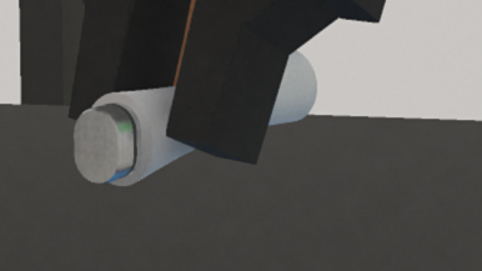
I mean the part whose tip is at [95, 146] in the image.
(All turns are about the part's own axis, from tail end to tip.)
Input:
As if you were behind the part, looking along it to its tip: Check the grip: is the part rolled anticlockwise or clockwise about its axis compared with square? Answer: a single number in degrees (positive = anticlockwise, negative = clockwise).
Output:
-4
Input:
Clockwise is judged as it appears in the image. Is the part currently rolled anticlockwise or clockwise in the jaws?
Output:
Anticlockwise
